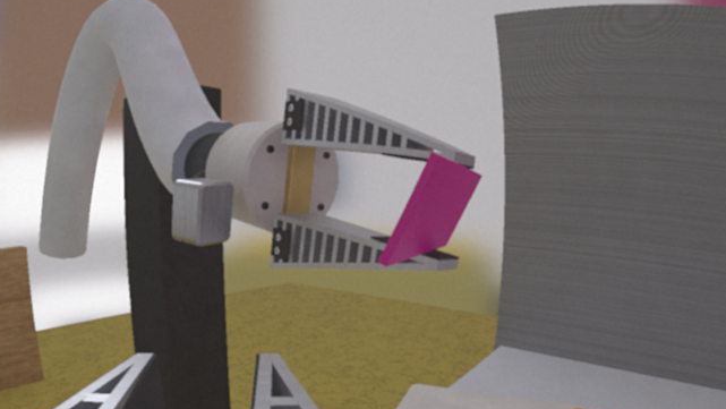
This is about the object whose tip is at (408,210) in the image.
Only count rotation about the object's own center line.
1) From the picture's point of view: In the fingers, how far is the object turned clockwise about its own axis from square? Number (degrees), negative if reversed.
17.9
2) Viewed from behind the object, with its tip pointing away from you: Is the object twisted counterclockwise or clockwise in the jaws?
counterclockwise
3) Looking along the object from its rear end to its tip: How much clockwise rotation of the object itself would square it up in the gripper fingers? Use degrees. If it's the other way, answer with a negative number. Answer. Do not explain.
17.9
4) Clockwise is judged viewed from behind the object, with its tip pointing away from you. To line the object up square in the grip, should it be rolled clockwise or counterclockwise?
clockwise
